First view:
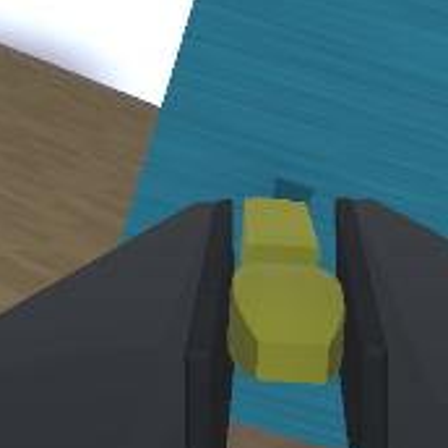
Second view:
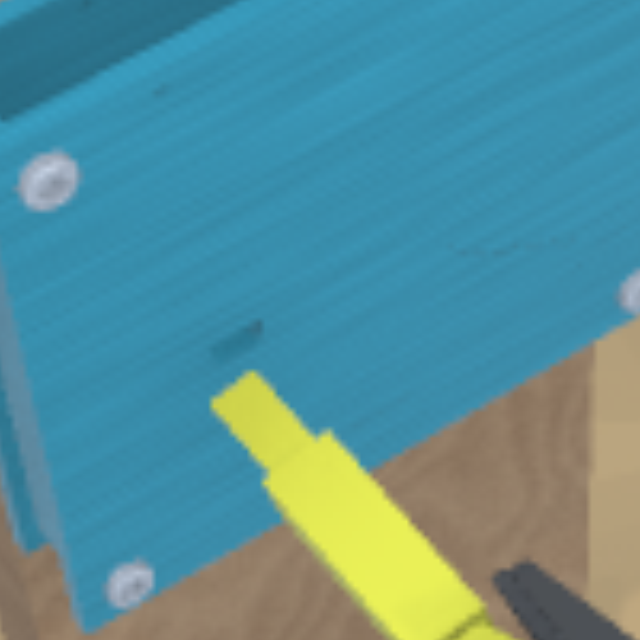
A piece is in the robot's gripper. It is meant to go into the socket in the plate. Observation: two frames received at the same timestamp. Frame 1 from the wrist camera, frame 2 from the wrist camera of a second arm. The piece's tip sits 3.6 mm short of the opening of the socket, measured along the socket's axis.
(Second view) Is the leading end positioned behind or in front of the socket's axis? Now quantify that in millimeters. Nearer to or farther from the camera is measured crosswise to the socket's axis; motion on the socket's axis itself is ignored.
behind, 1.0 mm
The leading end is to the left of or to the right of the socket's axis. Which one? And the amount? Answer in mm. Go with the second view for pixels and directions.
left, 3.2 mm
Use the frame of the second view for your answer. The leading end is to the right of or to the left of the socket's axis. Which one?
left
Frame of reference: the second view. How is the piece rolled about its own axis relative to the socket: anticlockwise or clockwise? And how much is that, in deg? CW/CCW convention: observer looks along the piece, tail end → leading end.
anticlockwise, 13 deg
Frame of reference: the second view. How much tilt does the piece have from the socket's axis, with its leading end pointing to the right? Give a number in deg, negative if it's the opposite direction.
-1
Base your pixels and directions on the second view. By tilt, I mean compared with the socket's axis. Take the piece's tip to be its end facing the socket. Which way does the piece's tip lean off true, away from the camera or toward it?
Away
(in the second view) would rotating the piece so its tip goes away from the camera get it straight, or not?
no
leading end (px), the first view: (270, 208)
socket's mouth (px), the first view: (292, 194)
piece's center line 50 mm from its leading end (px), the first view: (285, 316)
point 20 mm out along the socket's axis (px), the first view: (296, 232)
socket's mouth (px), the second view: (237, 343)
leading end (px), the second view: (235, 393)
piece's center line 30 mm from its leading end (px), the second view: (415, 600)
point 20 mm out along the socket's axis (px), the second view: (354, 483)
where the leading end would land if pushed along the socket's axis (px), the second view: (215, 369)
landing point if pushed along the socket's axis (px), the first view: (269, 202)
